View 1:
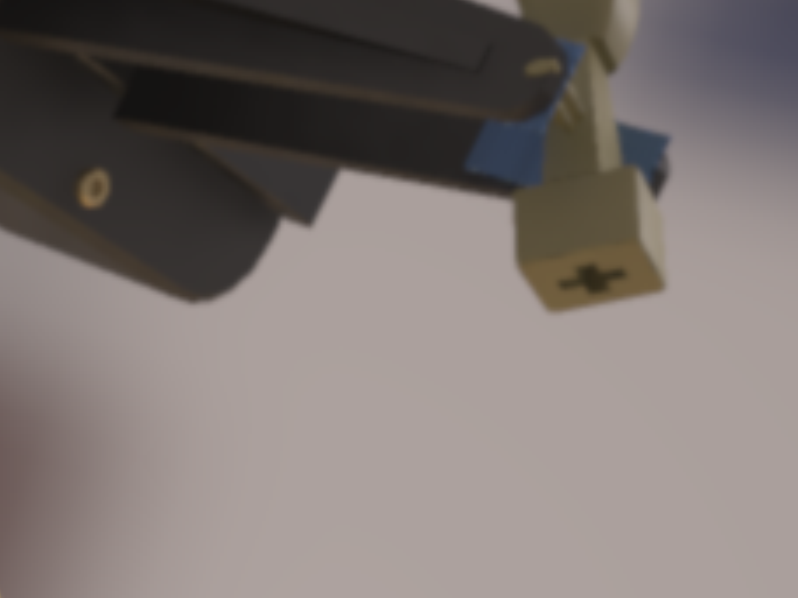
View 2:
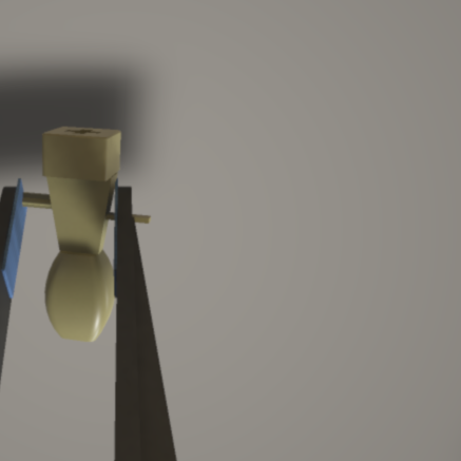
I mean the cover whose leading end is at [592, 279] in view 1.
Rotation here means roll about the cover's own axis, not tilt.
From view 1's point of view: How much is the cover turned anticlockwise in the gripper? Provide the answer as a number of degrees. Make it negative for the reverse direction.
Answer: -11.8
